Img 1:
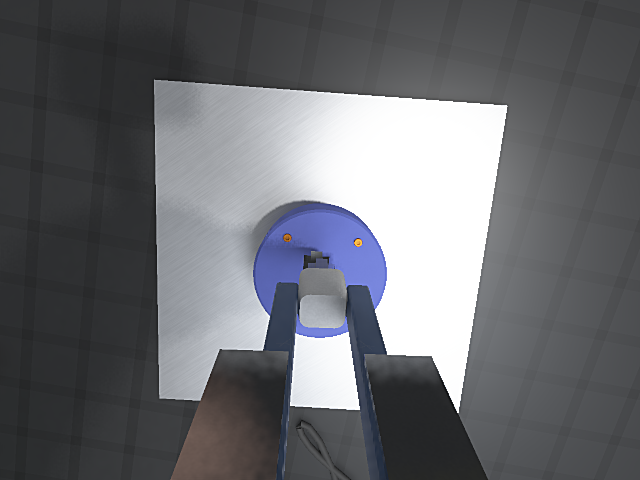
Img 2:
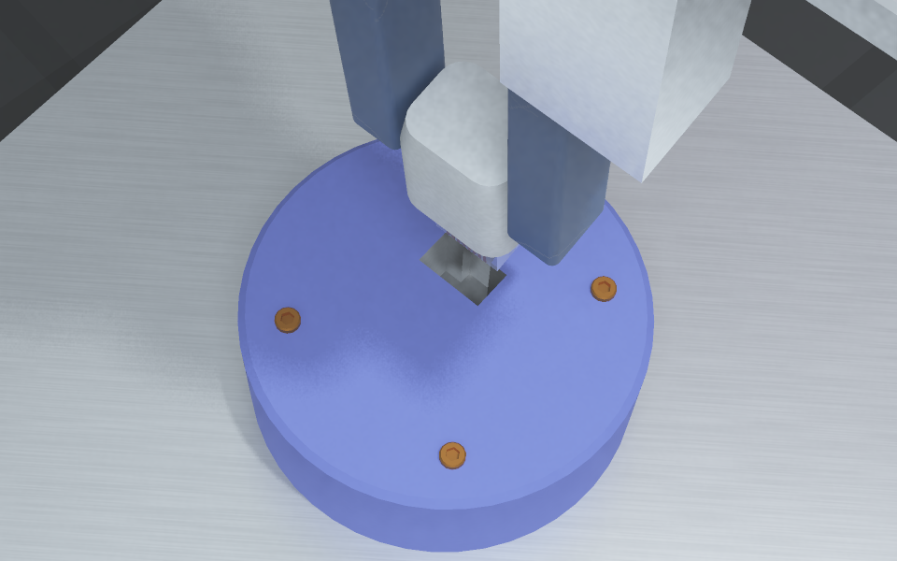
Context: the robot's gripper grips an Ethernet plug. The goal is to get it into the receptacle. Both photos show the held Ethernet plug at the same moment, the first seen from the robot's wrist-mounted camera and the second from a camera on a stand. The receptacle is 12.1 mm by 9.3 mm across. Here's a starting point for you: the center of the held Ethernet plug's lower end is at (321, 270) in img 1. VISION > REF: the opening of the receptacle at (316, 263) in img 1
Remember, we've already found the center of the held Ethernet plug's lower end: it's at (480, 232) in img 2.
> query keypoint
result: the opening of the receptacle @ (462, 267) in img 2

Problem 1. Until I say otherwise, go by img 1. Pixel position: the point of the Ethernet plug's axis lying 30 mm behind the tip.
(322, 301)

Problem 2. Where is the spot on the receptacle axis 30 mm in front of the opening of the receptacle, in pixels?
(315, 283)

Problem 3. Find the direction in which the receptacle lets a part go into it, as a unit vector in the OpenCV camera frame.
[-0.01, -0.22, 0.98]

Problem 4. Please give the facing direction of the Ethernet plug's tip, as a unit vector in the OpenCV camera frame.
[-0.01, -0.32, 0.95]

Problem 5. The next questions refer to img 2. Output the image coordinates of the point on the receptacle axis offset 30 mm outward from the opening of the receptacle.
(470, 174)

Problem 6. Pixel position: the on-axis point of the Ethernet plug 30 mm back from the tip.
(477, 149)

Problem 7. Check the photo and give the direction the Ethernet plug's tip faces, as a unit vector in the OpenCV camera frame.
[0.03, 0.34, 0.94]

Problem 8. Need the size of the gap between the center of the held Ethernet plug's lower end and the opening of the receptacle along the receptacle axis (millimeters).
14 mm

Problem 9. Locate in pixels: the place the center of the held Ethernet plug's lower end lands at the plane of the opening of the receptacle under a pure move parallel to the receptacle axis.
(476, 272)

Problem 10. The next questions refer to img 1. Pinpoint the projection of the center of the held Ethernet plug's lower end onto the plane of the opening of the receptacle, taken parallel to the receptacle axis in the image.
(320, 261)

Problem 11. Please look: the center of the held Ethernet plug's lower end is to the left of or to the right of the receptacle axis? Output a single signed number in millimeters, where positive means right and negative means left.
2

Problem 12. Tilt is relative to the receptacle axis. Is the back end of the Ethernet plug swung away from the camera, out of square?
Yes

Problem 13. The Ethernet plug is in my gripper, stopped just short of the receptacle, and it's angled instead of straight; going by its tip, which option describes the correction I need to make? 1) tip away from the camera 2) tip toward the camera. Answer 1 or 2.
1

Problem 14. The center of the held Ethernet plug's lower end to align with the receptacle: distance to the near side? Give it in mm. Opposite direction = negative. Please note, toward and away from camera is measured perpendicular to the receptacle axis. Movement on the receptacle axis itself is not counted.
-1

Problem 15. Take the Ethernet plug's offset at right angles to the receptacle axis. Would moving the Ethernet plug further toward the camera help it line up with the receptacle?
No

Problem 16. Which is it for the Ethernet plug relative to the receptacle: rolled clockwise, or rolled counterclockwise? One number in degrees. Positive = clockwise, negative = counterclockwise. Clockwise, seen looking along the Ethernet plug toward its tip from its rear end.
-1.3

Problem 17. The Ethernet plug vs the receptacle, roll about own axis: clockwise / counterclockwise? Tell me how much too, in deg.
Counterclockwise, 1.3°

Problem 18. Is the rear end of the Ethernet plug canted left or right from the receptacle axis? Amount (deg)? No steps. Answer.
Right, 0.4°

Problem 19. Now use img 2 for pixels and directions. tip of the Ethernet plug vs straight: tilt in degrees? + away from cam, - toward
+5.7°

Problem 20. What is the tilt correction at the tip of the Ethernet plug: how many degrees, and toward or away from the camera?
5.7° toward the camera
